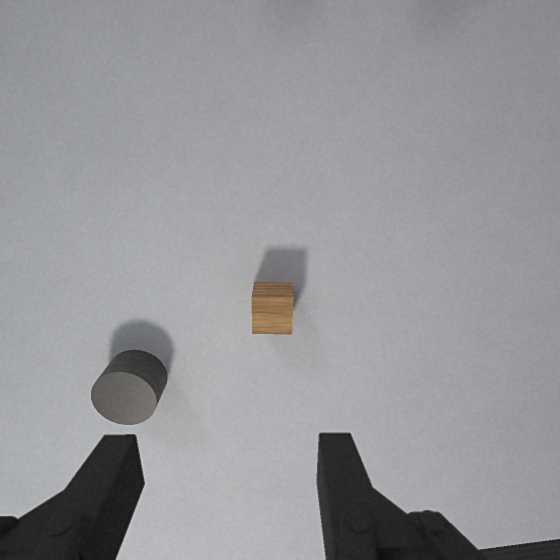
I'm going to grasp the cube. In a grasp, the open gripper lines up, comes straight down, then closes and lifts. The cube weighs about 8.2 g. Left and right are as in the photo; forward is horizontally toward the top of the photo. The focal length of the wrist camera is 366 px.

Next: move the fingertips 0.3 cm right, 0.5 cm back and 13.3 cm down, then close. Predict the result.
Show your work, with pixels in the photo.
Open fingertips: [219, 294] and [299, 294]
Their height above the table: 0.2 cm
Way in: clear.
The fingers overlap it by 2.2 cm from their tips.
Width at the pads: 2.4 cm
Once gripped, the pads press on it head-on.
Weight: about 8.2 g
Center of mass: [272, 307], 0.6 cm horizontally from the middle of where it's gripped
The pads can hold that.
Answer: It's held firmly, and lifts cleanly.

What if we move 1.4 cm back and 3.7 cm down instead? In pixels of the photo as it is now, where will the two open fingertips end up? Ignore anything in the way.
[177, 410] and [306, 409]

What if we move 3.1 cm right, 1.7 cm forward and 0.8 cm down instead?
[249, 393] and [421, 392]
